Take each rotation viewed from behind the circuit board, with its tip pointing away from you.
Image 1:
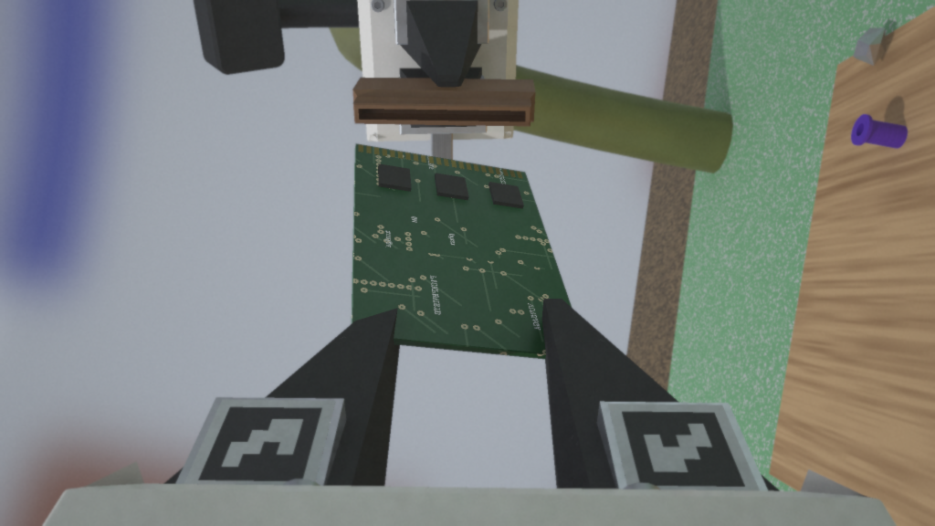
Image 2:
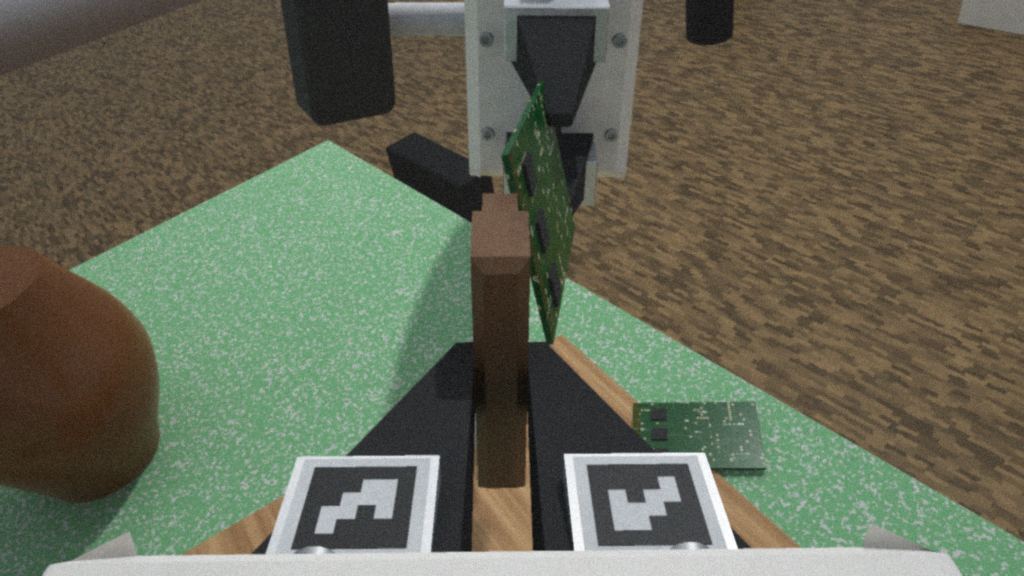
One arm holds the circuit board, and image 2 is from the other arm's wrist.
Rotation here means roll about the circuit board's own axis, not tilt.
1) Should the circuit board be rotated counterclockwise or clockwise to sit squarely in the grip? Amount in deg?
counterclockwise, 14.4°
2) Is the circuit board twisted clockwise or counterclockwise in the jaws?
clockwise
